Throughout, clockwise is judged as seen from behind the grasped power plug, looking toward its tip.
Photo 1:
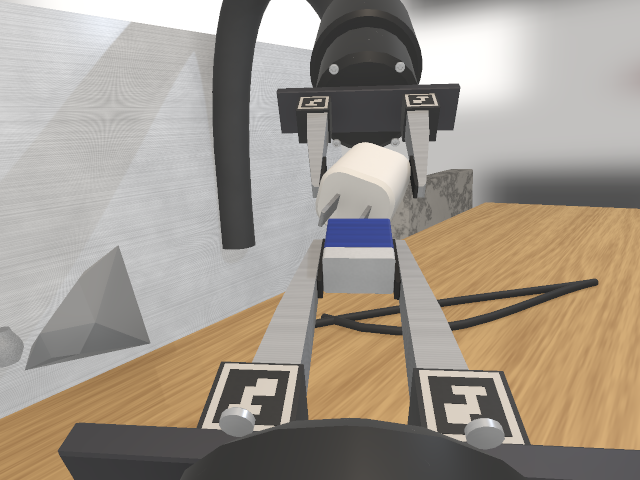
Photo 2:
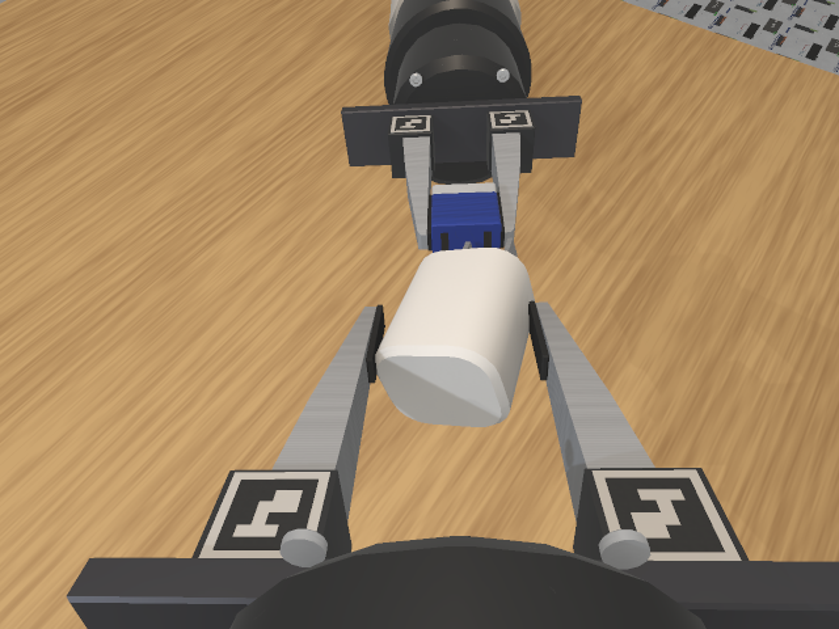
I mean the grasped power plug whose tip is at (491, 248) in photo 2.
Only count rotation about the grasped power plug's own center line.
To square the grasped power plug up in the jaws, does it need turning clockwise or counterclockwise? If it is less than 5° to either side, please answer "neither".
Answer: clockwise
